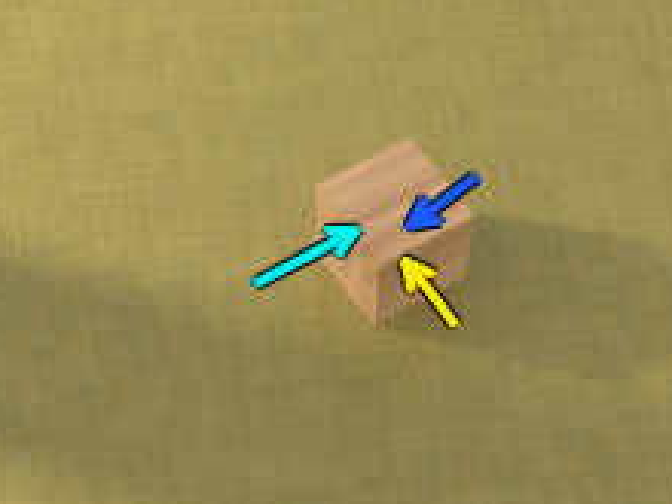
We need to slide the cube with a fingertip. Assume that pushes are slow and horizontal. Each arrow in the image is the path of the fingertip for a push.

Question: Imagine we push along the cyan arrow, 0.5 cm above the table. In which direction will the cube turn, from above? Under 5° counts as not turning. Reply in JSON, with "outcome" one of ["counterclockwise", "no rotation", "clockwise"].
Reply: {"outcome": "clockwise"}
